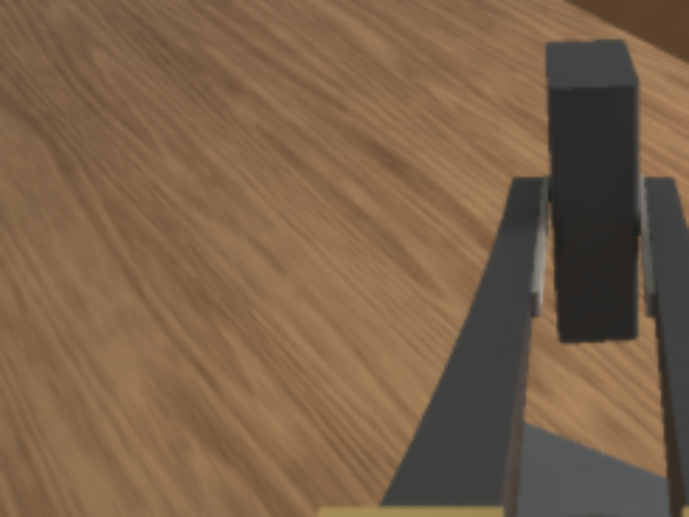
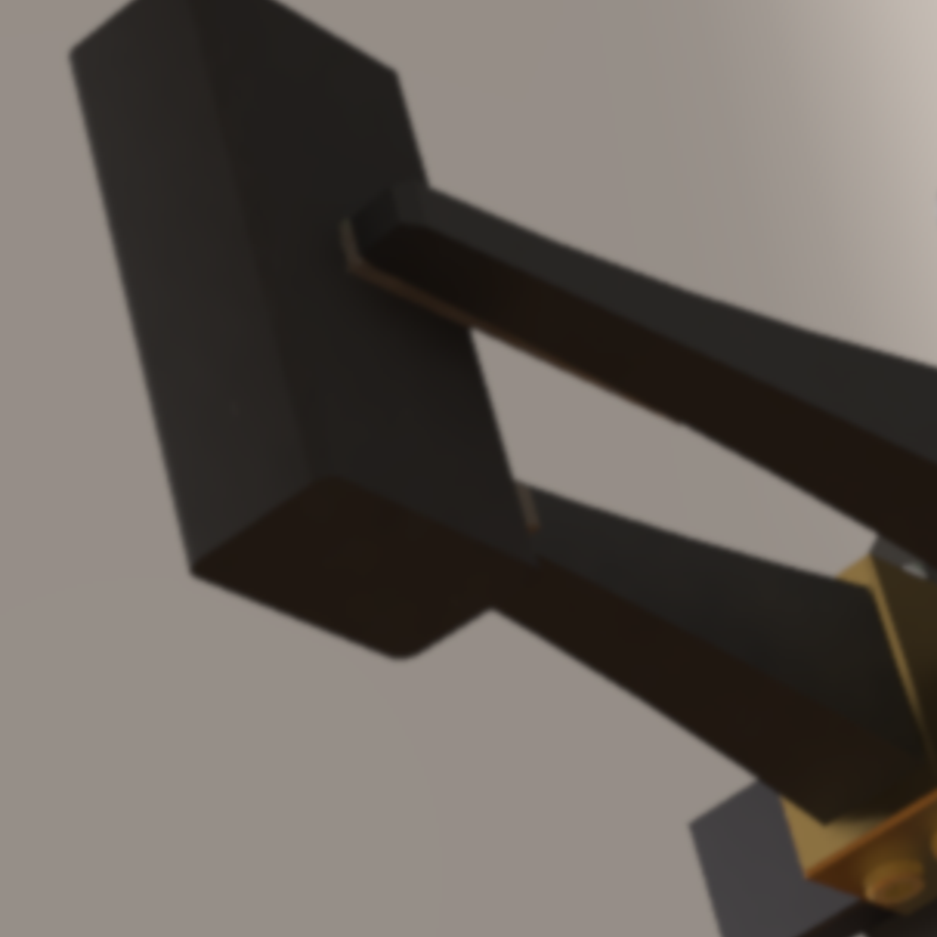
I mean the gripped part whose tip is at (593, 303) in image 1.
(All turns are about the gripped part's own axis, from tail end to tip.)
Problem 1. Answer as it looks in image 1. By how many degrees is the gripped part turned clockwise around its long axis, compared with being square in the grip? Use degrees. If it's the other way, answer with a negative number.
-4.1

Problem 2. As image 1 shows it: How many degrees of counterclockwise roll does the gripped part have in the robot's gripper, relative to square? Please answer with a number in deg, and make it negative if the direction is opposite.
4.1

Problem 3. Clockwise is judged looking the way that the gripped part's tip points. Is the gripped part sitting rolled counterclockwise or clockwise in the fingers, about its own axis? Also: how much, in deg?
counterclockwise, 4.1°
